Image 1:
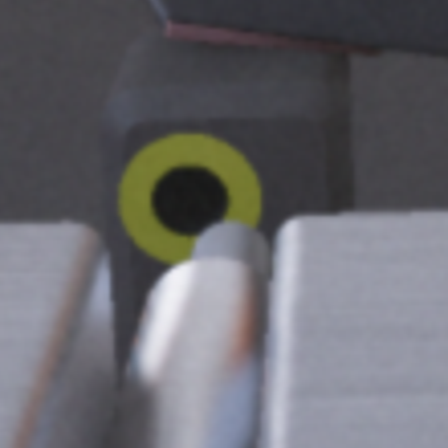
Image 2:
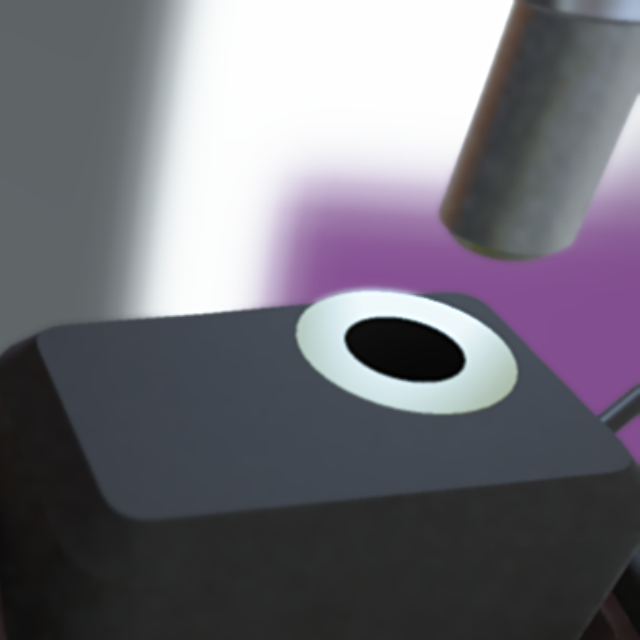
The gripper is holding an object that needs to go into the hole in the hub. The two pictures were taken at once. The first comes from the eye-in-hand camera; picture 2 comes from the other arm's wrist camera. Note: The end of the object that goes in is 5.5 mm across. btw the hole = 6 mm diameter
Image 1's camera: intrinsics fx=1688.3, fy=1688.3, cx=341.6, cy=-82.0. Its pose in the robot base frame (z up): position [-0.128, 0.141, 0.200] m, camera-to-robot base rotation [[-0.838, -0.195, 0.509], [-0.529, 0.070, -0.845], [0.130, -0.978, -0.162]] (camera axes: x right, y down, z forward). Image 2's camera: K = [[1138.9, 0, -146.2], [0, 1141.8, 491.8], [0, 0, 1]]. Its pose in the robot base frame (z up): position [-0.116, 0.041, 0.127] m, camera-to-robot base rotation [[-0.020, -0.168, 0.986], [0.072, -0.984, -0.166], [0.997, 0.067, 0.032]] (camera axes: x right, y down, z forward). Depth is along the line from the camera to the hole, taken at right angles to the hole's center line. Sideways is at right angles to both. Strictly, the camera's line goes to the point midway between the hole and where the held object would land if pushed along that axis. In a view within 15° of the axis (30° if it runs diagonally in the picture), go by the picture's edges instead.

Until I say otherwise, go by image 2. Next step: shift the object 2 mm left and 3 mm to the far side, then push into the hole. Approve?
Yes. It's already straight, so go ahead.
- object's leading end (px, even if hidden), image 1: (233, 253)
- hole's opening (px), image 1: (190, 200)
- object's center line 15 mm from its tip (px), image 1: (211, 358)
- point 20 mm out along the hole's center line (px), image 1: (164, 326)
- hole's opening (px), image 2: (404, 349)
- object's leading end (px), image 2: (498, 240)
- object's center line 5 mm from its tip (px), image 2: (542, 130)
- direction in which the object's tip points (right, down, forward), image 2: [0.01, 0.76, 0.65]
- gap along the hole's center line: 9 mm
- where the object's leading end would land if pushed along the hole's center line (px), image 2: (433, 393)
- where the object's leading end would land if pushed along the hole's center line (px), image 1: (239, 204)
